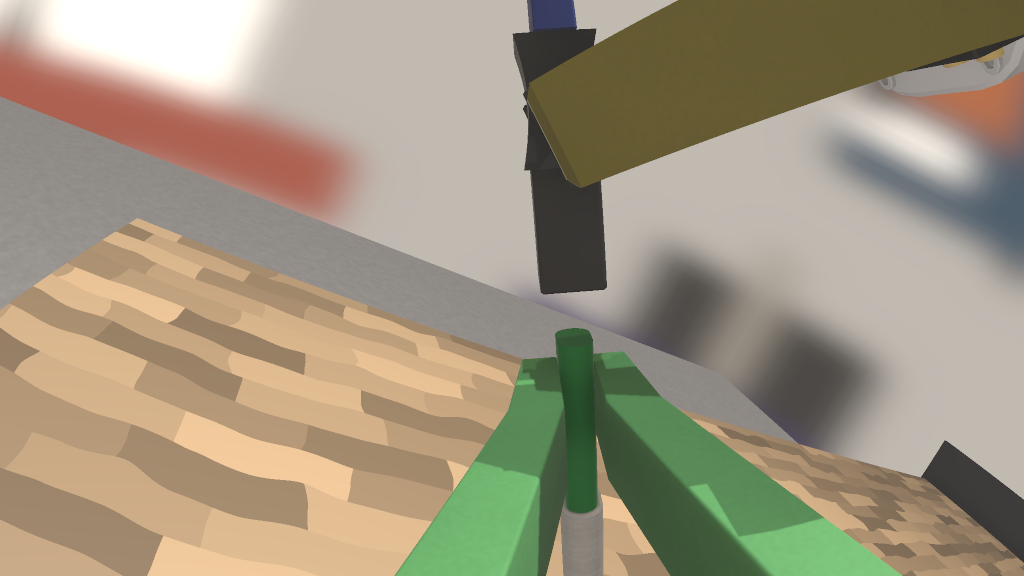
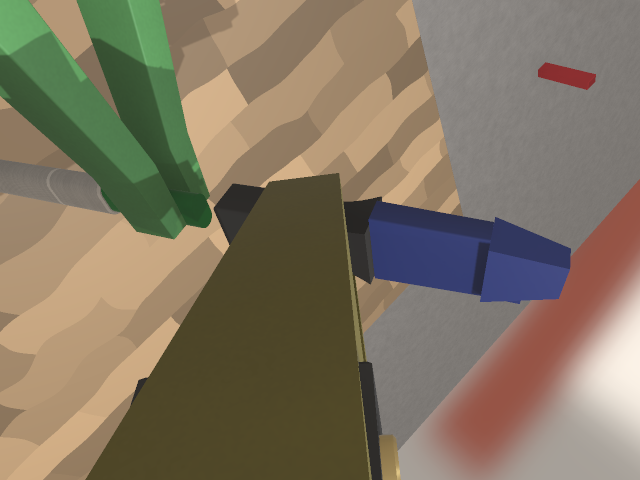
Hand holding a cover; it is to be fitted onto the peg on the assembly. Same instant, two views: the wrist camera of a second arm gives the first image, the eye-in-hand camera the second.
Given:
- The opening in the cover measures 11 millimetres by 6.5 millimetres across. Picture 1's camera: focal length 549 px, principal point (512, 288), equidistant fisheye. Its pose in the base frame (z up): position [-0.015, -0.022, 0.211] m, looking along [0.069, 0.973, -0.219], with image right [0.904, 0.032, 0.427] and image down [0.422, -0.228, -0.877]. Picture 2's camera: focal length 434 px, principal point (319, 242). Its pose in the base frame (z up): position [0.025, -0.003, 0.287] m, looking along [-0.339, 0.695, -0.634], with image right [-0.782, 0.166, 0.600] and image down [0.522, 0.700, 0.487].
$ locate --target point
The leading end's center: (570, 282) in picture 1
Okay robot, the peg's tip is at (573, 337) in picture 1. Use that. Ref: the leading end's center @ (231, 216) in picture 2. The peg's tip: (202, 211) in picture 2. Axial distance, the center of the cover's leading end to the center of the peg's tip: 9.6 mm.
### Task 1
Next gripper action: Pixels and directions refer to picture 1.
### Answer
It's lined up and straight, so push it straight on.
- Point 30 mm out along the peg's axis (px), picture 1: (561, 160)
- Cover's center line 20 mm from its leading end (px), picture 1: (562, 162)
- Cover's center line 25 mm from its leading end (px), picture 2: (317, 231)
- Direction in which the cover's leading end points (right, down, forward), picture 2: [-0.91, -0.17, 0.37]
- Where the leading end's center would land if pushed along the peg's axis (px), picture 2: (202, 211)
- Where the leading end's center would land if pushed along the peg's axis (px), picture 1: (573, 337)
